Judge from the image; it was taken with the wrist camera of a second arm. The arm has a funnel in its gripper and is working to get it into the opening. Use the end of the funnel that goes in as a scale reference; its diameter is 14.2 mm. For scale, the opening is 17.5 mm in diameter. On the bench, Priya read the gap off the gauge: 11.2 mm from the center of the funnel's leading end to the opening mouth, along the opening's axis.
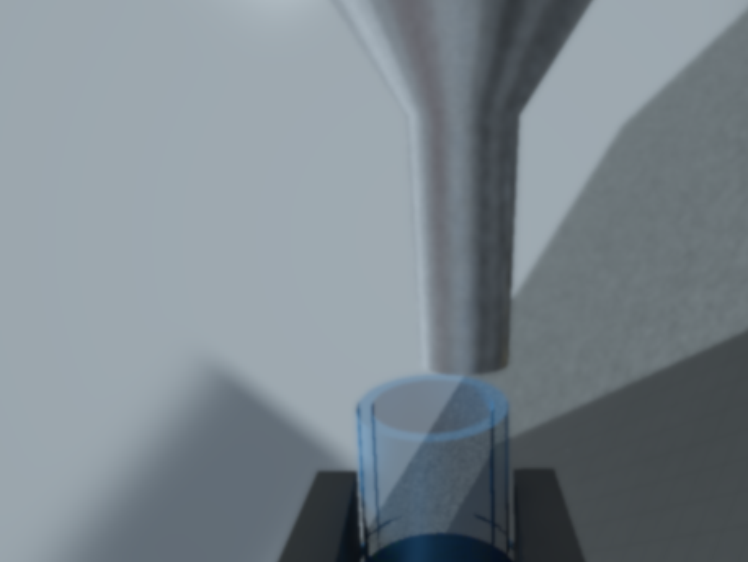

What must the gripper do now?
Swing the funnel's tail end 8° toward the viewer, pivoting on its tip. Shift the funnel 4 mm to the left and 12 mm away from the viewer. Then push it straight in.
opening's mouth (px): [432, 404]
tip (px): [464, 363]
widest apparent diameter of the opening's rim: 122 px
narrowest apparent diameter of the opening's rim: 54 px
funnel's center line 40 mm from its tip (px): [461, 41]
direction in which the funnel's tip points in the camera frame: [0.01, 0.99, 0.12]
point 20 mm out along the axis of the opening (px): [428, 270]
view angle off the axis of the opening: 64°
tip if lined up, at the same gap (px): [430, 331]
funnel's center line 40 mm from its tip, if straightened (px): [457, 39]
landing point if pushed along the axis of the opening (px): [465, 443]
